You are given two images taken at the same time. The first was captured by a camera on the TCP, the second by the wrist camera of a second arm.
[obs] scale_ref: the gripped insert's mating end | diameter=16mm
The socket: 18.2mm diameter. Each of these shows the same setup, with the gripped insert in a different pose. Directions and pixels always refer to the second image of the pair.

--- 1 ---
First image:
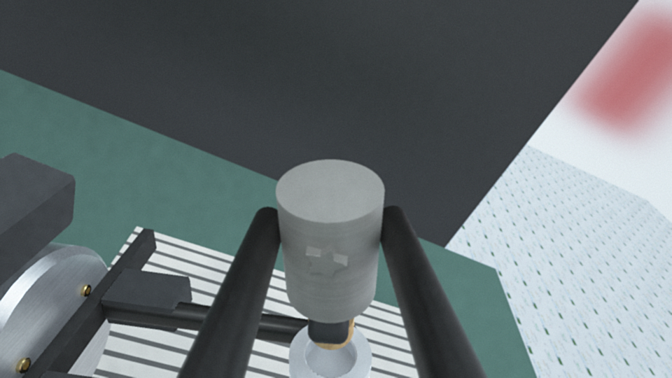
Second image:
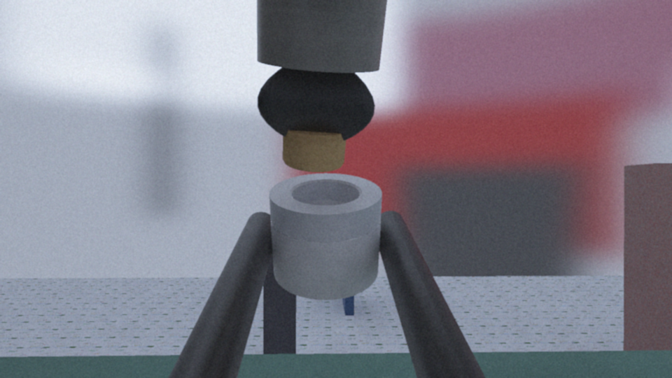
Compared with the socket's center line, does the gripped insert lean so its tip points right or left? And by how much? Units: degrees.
4.1° left

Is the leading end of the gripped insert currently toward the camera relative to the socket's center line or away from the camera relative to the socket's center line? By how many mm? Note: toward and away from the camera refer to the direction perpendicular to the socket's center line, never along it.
0 mm

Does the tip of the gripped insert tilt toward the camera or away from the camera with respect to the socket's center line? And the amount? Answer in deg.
2.1° away

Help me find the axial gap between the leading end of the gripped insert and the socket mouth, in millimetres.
8

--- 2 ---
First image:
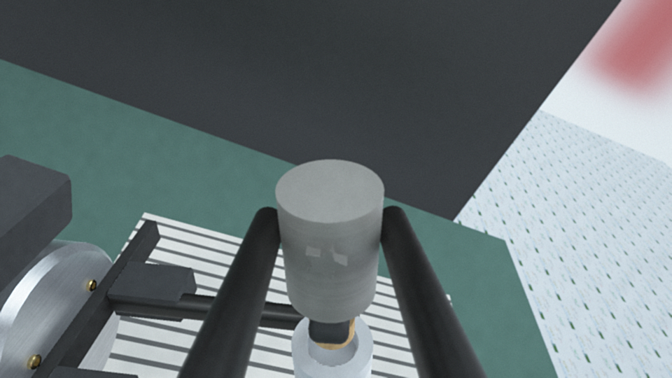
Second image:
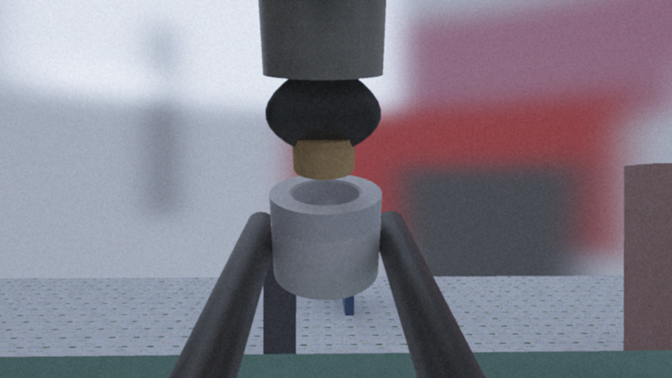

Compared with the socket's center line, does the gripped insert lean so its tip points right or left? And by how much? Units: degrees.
0.0°

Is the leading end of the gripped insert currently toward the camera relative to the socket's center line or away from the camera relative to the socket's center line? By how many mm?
0 mm

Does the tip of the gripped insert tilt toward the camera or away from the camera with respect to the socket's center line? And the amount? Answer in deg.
0.2° away

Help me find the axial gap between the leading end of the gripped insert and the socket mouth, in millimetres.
6

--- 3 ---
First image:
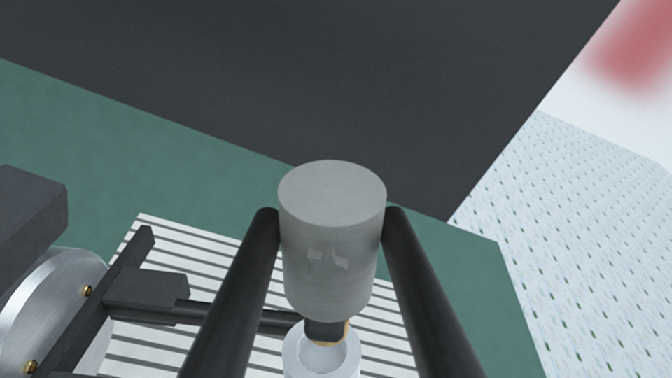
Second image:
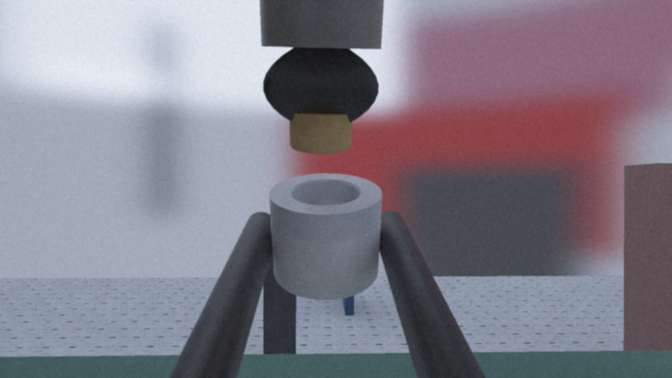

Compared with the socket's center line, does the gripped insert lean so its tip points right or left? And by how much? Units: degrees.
1.2° left

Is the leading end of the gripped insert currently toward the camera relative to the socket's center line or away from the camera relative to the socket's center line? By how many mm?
2 mm away

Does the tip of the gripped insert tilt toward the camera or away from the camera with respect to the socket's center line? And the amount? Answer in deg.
1.7° toward

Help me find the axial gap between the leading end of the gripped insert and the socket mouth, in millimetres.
12

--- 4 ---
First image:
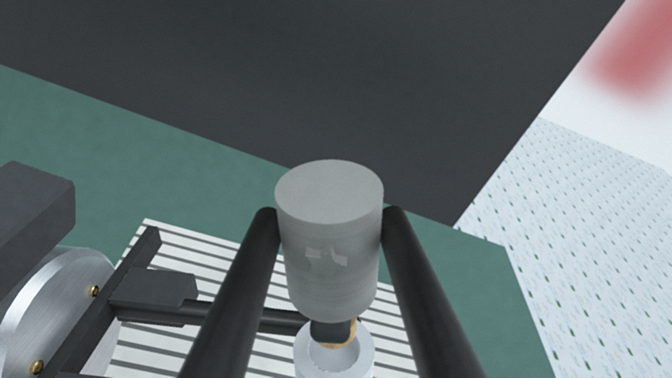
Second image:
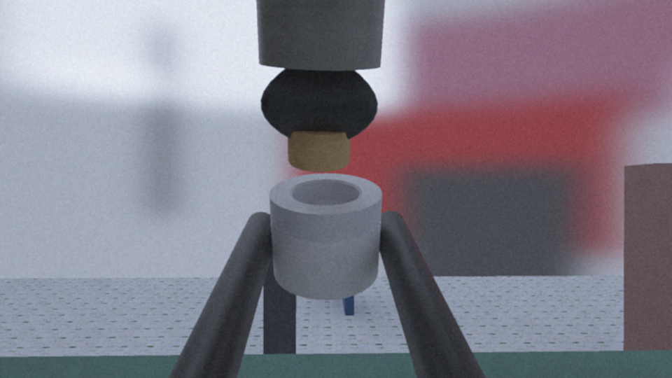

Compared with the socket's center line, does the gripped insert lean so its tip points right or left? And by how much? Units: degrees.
1.5° left

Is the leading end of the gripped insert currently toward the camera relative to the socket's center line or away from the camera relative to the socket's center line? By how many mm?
0 mm

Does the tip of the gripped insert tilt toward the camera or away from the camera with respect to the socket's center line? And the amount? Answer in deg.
1.0° away

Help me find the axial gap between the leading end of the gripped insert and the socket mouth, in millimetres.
8
